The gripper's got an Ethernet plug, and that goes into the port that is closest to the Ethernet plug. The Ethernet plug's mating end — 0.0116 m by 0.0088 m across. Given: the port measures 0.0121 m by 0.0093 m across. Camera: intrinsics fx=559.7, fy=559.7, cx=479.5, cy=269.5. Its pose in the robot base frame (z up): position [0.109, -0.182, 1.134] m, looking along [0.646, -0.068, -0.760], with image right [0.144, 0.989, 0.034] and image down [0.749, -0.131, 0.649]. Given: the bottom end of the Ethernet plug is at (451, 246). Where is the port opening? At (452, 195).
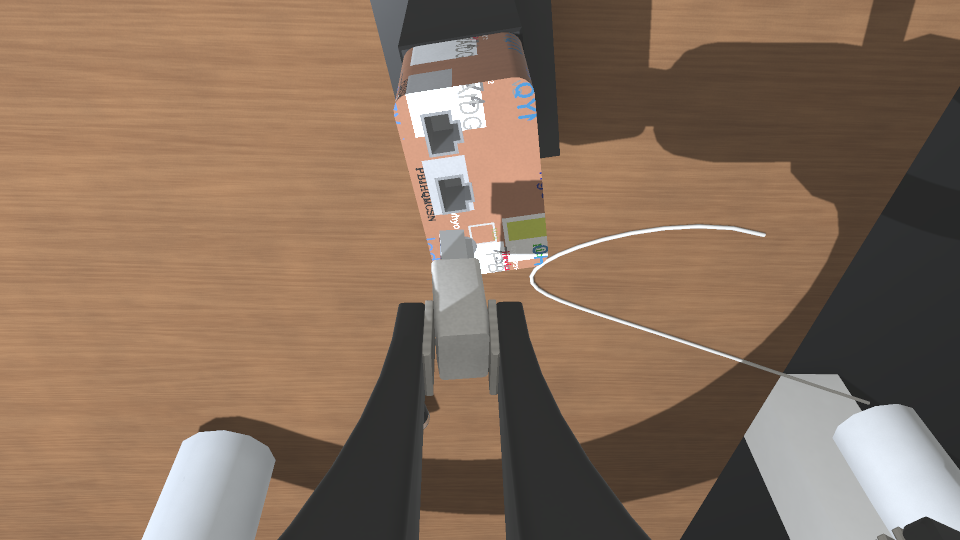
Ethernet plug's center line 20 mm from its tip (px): (457, 294)
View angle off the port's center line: 33 degrees
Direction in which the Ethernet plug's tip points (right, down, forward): [-0.10, -0.64, 0.76]

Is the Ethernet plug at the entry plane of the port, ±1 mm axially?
No
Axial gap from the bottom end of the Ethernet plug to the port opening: 28.9 mm
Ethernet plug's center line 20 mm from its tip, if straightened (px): (451, 295)

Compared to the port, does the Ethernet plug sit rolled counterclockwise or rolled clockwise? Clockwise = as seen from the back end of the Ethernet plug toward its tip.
Clockwise

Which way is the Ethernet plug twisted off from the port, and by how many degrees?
Clockwise, 9°

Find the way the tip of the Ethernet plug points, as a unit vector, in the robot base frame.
[0.00, -0.07, -1.00]

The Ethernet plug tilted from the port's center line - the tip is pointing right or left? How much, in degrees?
Left, 4 degrees

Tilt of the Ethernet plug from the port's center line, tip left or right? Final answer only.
Left

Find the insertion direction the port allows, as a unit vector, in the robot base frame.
[0.00, 0.00, -1.00]

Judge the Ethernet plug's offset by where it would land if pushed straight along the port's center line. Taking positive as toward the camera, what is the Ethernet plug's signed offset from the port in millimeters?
+1.8 mm

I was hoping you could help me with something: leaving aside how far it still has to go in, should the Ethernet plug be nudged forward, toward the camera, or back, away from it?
back

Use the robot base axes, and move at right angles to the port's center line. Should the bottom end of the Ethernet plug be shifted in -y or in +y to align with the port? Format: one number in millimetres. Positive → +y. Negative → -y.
-0.2
